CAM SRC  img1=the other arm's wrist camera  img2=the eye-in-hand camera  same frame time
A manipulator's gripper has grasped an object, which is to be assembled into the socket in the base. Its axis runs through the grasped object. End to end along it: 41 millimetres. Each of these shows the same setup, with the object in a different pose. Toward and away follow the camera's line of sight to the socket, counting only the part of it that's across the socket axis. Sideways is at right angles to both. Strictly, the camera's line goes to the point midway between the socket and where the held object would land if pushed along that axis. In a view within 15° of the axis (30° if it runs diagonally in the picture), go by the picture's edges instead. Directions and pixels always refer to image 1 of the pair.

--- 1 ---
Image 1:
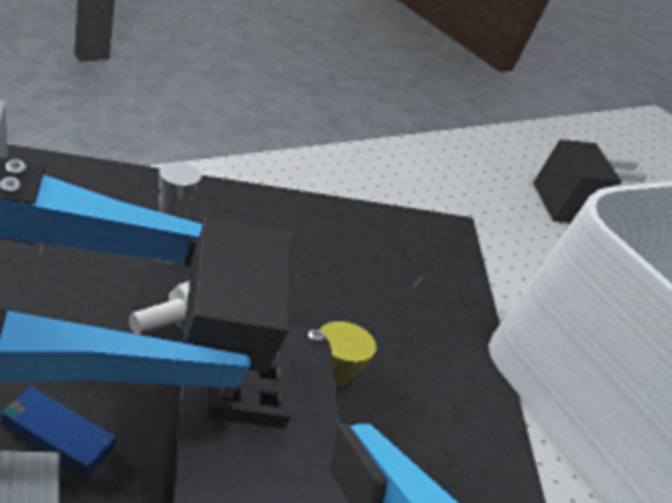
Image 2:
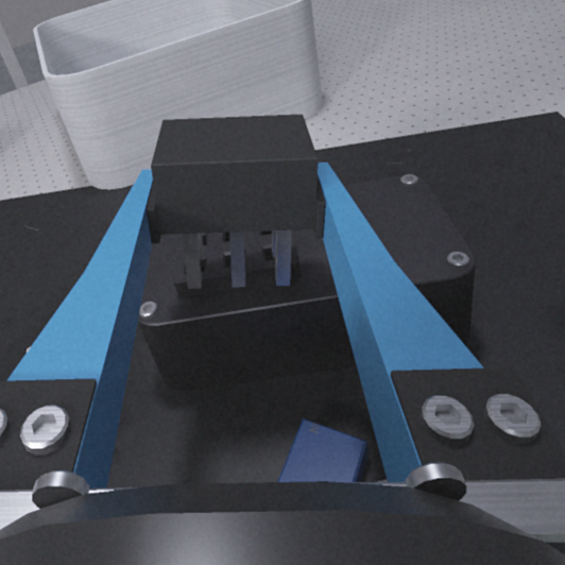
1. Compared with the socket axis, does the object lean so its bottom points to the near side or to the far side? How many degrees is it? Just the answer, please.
9° to the far side
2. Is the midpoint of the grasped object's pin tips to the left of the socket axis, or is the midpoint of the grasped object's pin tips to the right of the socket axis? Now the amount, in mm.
14 mm left
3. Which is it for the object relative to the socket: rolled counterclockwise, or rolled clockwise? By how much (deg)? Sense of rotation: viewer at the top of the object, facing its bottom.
0°

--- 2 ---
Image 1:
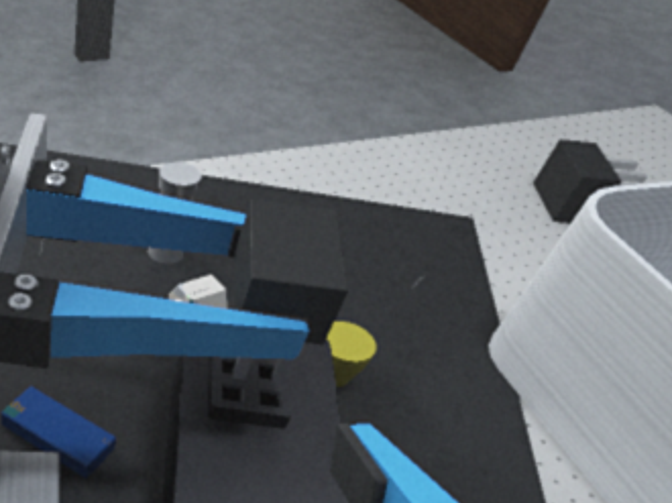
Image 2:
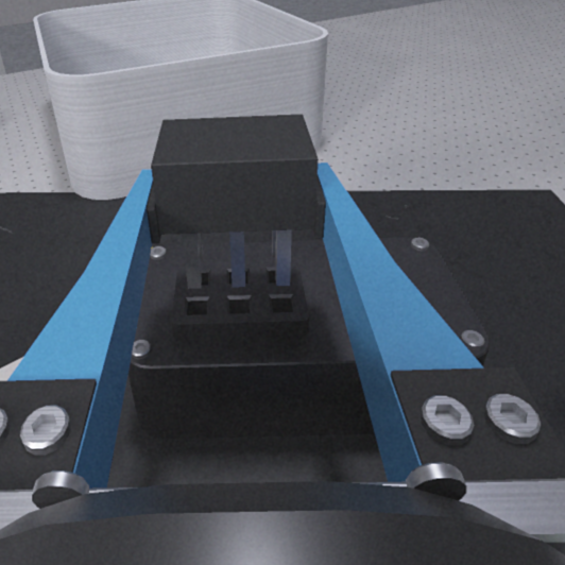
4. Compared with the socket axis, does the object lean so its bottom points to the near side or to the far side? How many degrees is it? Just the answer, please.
0°
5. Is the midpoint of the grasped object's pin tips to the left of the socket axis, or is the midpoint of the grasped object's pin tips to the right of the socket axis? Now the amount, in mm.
0 mm
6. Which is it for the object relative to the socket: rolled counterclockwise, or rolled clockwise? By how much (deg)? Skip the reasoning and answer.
0°
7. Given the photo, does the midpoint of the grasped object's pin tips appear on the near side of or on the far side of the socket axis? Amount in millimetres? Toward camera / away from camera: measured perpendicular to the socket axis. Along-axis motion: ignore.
0 mm

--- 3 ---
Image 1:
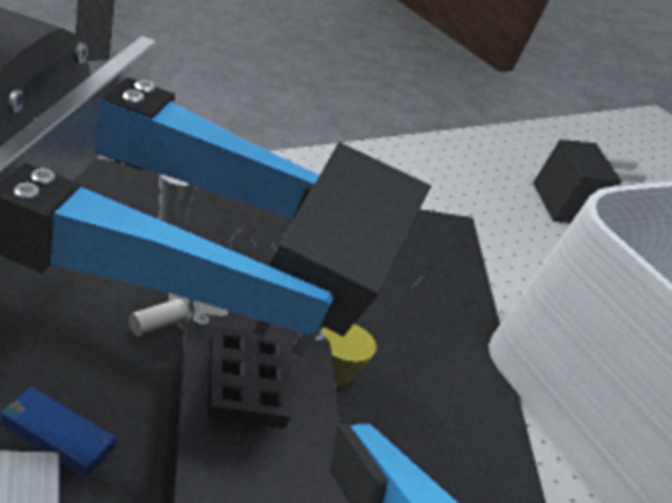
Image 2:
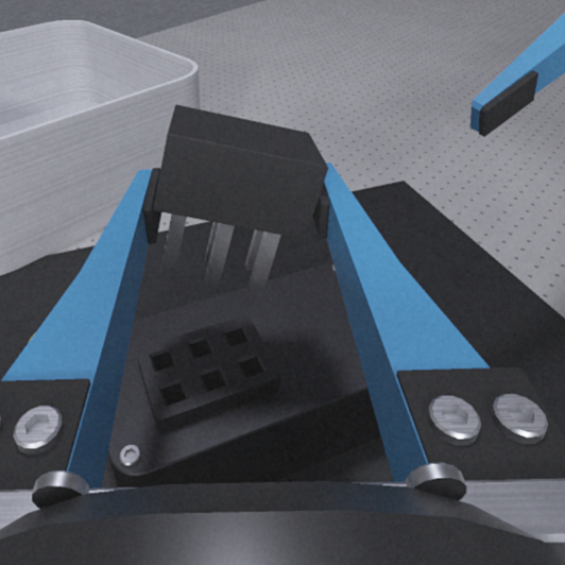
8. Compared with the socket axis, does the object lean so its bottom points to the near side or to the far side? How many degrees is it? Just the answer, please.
15° to the far side
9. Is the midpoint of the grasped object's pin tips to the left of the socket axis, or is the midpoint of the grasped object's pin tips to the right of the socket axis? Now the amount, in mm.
6 mm right
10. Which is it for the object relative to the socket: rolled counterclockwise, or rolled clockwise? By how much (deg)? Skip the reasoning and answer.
21° clockwise
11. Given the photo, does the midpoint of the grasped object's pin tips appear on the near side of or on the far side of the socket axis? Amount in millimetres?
3 mm to the near side
